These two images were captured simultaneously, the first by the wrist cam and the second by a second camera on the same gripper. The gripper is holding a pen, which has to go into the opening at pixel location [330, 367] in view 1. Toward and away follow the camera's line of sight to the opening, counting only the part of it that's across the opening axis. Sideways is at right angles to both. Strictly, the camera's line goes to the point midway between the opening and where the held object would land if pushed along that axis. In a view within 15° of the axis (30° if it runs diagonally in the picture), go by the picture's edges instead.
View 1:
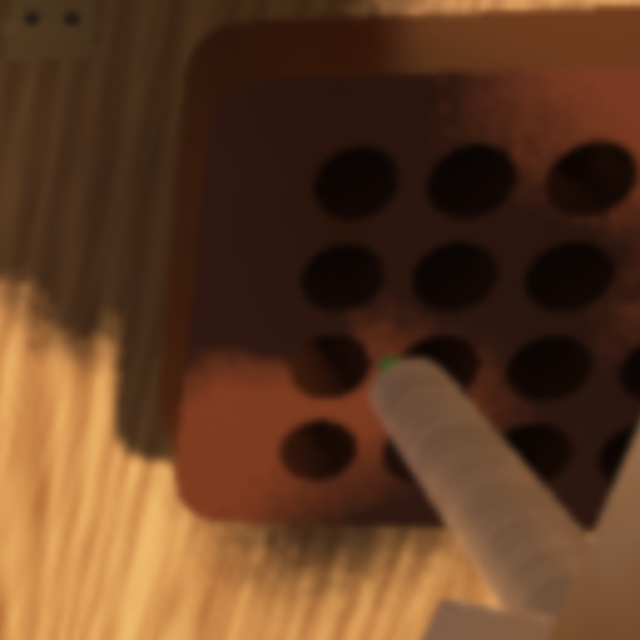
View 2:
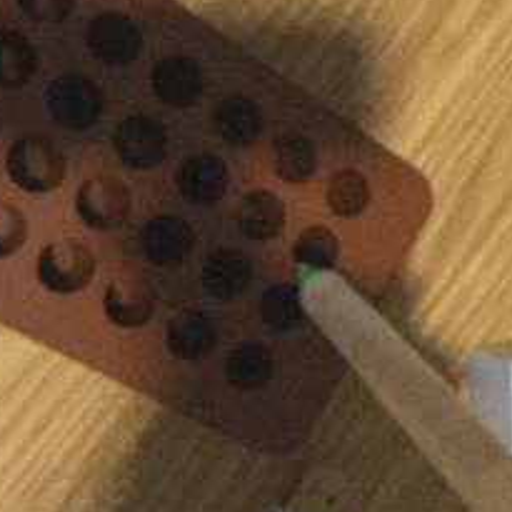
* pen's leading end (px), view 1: (385, 359)
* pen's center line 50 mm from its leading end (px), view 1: (478, 485)
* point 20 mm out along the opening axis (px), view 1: (360, 443)
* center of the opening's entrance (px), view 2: (315, 249)
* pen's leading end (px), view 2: (298, 265)
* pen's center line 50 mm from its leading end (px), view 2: (390, 367)
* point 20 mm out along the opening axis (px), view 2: (356, 256)
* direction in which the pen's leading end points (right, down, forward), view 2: [-0.41, -0.32, 0.85]
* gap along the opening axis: 8 mm
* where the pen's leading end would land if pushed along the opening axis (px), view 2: (284, 262)
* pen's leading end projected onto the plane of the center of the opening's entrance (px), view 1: (371, 331)
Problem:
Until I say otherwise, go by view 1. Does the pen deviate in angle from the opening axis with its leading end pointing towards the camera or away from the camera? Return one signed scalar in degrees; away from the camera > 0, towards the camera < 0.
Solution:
13.7
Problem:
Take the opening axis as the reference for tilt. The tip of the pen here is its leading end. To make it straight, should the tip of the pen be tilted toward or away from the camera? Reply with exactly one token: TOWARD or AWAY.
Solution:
TOWARD
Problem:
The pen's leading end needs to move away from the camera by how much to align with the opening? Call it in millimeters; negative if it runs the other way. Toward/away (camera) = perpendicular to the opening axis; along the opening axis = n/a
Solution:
3
